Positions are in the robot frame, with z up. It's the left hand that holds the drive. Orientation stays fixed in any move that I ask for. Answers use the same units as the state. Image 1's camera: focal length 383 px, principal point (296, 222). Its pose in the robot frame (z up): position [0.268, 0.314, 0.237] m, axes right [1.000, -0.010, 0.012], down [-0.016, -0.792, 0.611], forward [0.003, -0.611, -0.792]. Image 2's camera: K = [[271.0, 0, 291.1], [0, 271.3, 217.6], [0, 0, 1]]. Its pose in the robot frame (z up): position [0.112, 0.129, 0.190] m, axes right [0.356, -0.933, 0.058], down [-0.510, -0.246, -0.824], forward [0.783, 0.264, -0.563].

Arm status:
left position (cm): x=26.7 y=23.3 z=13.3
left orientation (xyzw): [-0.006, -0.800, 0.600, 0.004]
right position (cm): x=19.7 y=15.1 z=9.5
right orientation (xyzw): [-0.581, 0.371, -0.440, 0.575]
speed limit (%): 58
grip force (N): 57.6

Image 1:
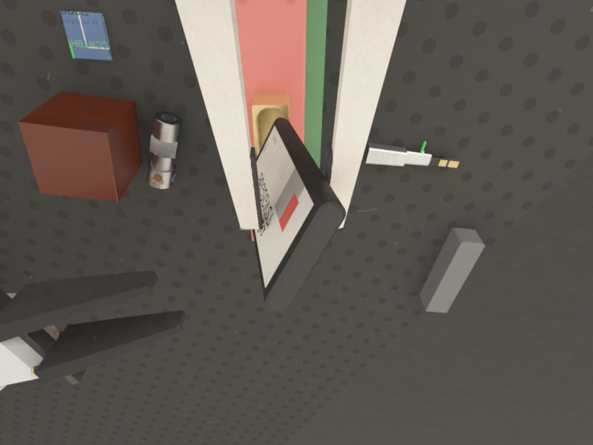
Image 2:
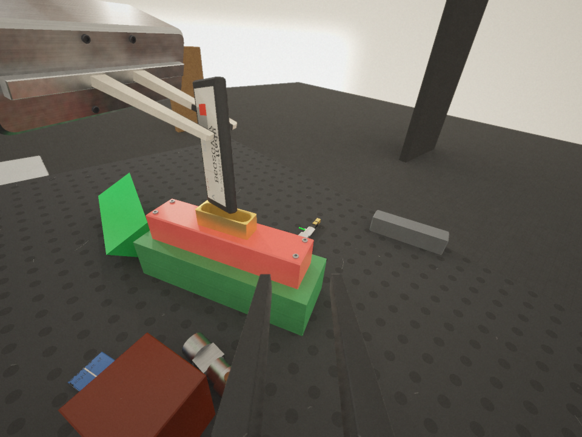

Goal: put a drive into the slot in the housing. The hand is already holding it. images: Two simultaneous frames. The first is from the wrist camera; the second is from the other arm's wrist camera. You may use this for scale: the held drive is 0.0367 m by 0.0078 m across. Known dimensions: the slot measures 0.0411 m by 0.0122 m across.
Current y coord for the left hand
23.3
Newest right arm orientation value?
[-0.581, 0.371, -0.440, 0.575]
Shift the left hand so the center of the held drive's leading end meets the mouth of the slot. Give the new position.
x=26.9 y=23.2 z=12.8
